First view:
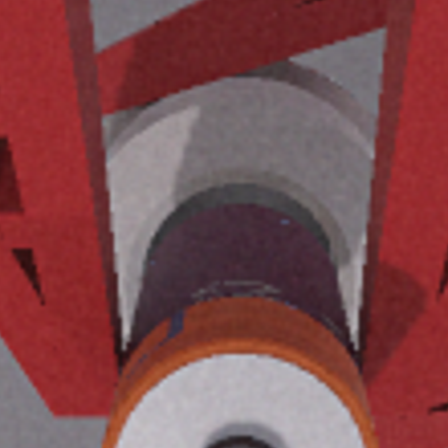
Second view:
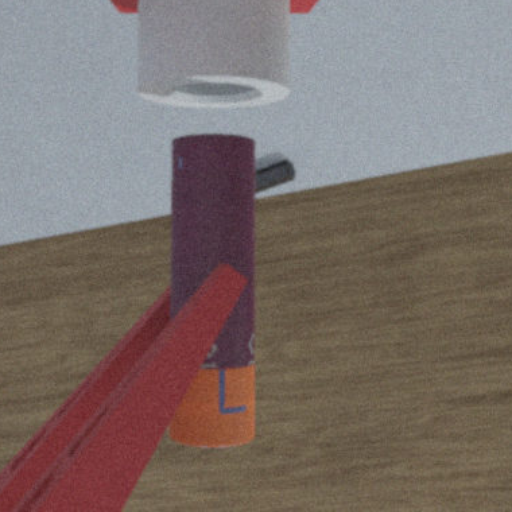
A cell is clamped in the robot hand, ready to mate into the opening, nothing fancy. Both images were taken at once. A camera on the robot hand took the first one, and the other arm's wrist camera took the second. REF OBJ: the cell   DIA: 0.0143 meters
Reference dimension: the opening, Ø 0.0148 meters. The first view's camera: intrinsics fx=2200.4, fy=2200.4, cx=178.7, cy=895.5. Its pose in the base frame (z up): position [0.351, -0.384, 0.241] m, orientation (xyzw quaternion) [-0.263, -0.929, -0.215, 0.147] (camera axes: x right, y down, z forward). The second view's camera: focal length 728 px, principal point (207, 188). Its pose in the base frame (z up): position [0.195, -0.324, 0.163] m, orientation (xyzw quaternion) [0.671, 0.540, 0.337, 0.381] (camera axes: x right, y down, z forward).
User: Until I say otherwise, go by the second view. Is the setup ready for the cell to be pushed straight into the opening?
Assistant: Yes. It's lined up and straight, so slide it straight in.
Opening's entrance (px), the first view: (239, 288)
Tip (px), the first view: (239, 307)
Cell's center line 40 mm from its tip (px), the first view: (239, 437)
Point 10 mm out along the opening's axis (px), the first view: (239, 312)
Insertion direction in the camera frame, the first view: [0.02, -0.42, 0.91]
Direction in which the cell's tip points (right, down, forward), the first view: [0.02, -0.42, 0.91]
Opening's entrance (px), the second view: (213, 93)
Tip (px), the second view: (213, 139)
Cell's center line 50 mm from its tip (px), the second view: (212, 436)
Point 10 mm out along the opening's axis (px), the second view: (213, 151)
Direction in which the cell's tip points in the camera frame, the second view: [0.01, -1.00, 0.08]
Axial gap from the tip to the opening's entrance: 7.9 mm
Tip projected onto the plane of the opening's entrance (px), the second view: (213, 93)
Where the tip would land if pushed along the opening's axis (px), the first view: (239, 288)
